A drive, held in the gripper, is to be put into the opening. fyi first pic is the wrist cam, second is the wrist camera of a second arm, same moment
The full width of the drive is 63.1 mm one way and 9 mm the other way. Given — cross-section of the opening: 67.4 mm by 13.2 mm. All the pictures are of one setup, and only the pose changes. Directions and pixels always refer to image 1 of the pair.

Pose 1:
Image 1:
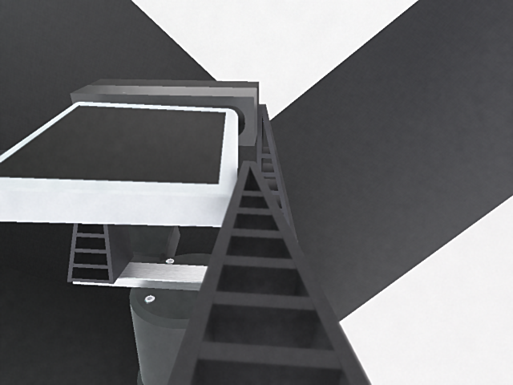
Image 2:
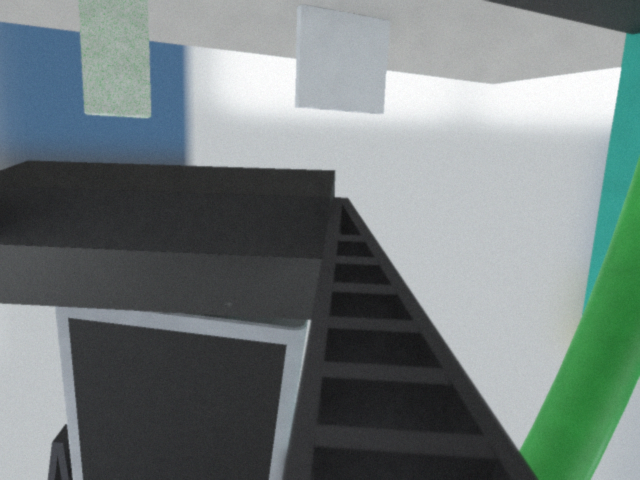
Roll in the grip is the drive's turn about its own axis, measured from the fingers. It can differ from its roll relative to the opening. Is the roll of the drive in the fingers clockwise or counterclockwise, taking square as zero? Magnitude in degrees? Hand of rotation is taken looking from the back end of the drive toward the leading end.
Clockwise, 2°

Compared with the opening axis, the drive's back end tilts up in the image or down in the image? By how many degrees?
0°

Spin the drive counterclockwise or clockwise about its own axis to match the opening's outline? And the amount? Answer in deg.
Counterclockwise, 4°
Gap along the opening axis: 6.5 mm

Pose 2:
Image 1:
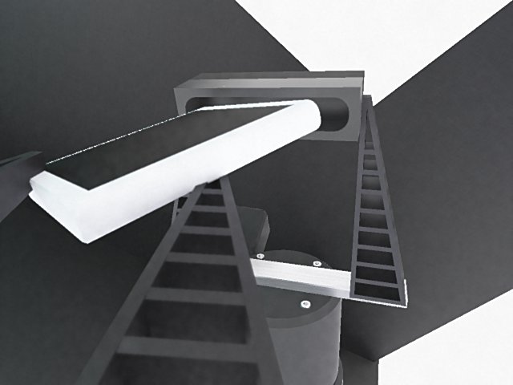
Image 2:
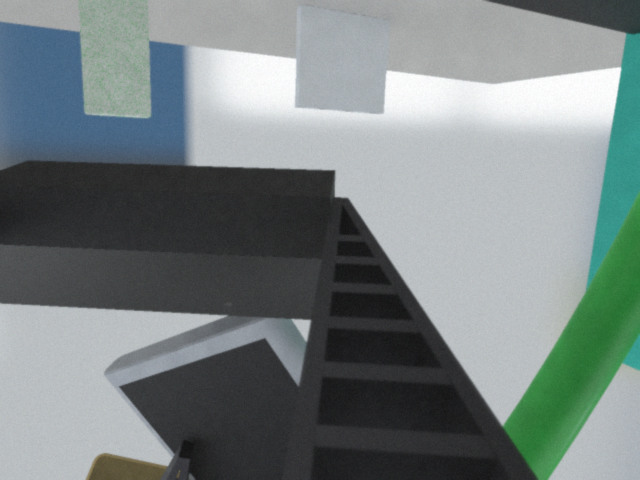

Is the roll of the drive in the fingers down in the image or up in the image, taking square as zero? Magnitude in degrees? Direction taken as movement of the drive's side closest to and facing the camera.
Up, 21°

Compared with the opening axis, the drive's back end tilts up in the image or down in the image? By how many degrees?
Down, 5°

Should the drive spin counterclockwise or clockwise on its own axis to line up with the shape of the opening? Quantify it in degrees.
Clockwise, 12°
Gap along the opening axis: 18.0 mm

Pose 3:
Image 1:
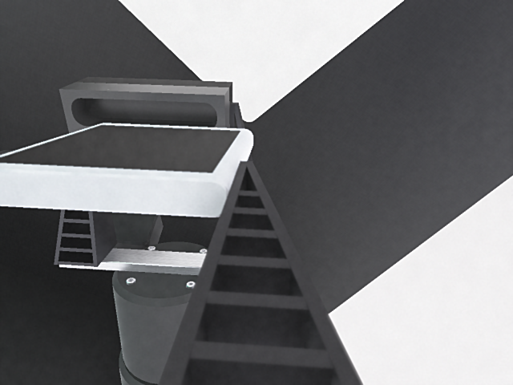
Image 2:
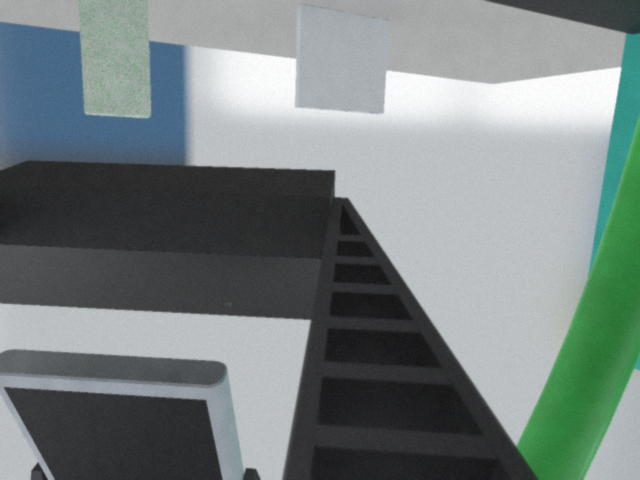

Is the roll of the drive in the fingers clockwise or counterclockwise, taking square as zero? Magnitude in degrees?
0°

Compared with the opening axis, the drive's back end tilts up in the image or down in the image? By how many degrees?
Up, 9°

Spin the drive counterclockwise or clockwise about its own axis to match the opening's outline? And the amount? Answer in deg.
0°
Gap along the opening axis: 23.3 mm
